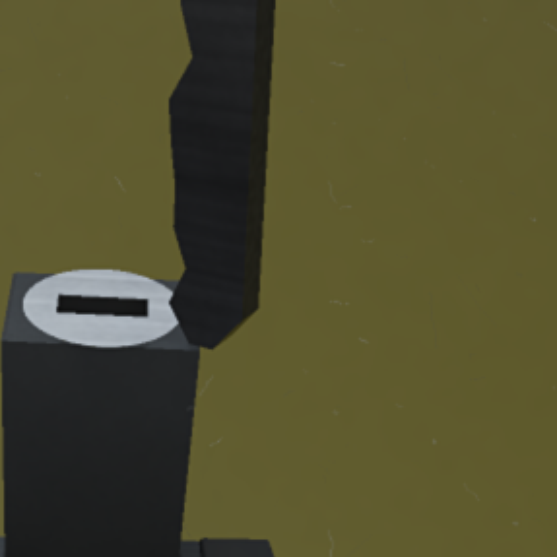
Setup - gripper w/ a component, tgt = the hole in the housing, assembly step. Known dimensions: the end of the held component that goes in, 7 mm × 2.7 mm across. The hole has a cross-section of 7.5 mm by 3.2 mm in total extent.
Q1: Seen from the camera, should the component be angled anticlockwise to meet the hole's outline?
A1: Yes
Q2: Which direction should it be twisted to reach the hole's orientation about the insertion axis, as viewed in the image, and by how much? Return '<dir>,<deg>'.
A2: counterclockwise,33
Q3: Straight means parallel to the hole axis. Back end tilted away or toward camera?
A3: away
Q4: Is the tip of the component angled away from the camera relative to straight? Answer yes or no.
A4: no
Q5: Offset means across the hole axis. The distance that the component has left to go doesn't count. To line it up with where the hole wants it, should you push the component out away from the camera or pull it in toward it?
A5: Push out
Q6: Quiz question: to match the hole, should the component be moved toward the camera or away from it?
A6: Away from it
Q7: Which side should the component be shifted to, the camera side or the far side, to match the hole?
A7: The far side, 5 mm.
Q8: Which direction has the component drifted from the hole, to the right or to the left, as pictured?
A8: It has drifted to the right.
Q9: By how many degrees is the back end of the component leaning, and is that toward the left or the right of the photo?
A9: 4°, toward the left.
